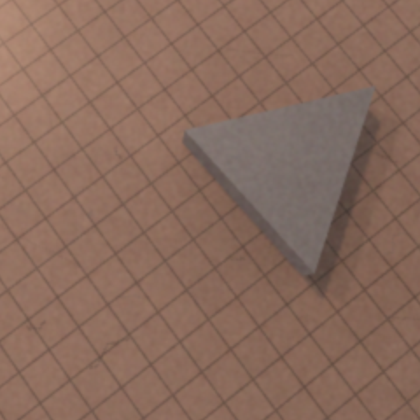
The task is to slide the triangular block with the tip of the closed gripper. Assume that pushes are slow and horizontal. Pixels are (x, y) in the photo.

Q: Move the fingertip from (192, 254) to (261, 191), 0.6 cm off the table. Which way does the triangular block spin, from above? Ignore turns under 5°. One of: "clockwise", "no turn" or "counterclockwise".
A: no turn
